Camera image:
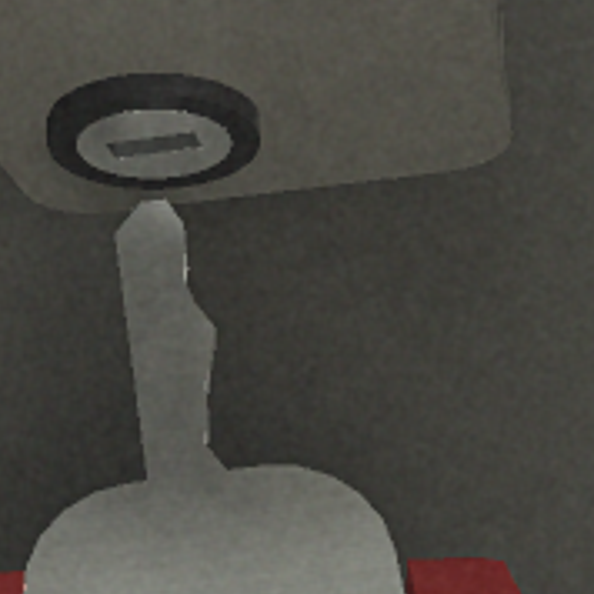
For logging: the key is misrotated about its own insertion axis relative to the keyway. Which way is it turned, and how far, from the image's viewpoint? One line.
clockwise 13 degrees
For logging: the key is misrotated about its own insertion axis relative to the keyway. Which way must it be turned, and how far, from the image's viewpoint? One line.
counterclockwise 13 degrees
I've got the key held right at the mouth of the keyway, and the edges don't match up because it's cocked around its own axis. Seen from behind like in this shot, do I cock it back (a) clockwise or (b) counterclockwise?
b
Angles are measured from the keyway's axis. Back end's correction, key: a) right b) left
b
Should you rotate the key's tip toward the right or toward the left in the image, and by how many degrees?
Toward the right, 6°
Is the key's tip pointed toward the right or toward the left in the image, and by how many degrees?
Toward the left, 6°
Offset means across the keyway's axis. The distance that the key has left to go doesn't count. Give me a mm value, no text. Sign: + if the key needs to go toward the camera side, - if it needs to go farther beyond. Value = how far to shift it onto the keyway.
2
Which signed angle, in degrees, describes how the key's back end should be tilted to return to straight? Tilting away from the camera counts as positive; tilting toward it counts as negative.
+16°
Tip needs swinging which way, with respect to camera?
Toward the camera.
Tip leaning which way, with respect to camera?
Away from the camera.
